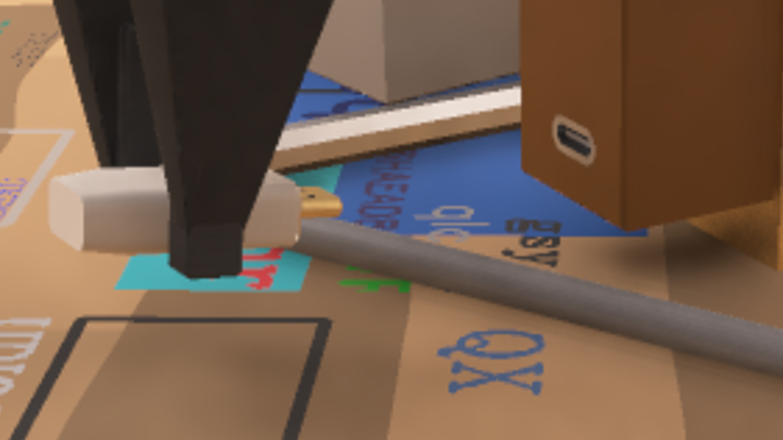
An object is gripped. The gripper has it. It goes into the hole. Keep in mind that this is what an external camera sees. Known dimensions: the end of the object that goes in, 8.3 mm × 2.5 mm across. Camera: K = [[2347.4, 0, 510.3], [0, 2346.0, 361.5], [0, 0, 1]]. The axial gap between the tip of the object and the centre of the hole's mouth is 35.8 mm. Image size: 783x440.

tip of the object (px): (328, 201)
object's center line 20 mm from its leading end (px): (178, 208)
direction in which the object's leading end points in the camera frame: [0.87, -0.08, 0.49]
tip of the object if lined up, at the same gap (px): (327, 189)
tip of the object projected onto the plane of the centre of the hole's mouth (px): (575, 151)
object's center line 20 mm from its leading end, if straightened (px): (179, 231)
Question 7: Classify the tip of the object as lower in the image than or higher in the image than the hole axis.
lower
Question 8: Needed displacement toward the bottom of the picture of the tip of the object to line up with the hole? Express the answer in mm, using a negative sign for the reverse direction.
-2
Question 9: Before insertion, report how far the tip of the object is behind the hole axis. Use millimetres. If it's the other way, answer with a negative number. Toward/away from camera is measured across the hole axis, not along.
0
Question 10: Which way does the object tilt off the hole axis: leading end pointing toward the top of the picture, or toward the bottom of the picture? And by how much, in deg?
down, 7.7 degrees
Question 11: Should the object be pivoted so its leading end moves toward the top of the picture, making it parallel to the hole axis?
yes
